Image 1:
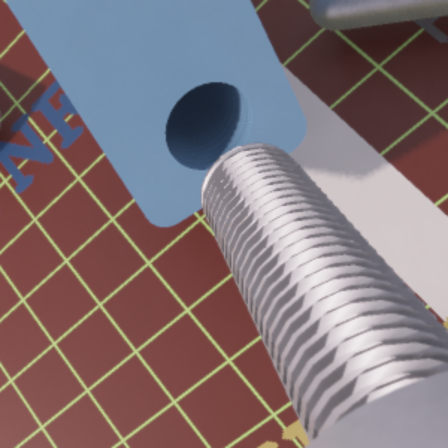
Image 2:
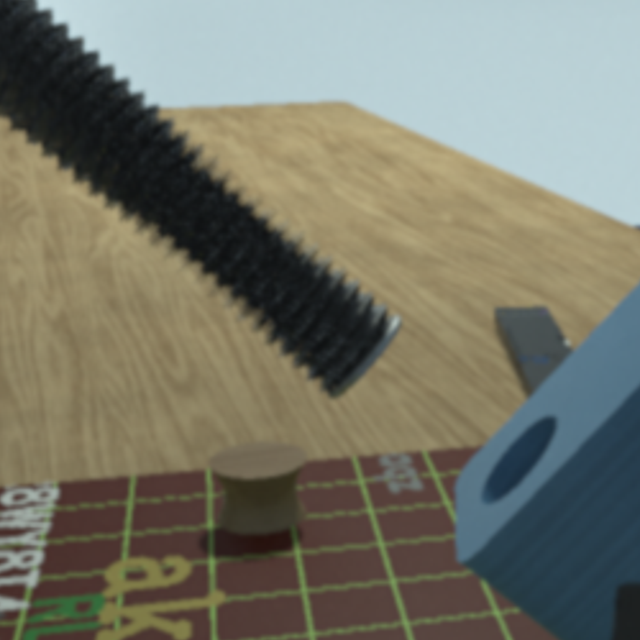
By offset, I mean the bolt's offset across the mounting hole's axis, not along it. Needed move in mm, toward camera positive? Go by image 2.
2 mm
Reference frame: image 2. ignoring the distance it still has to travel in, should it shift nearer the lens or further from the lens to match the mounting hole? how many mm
nearer the lens, 2 mm
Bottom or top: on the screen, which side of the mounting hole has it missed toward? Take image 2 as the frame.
bottom
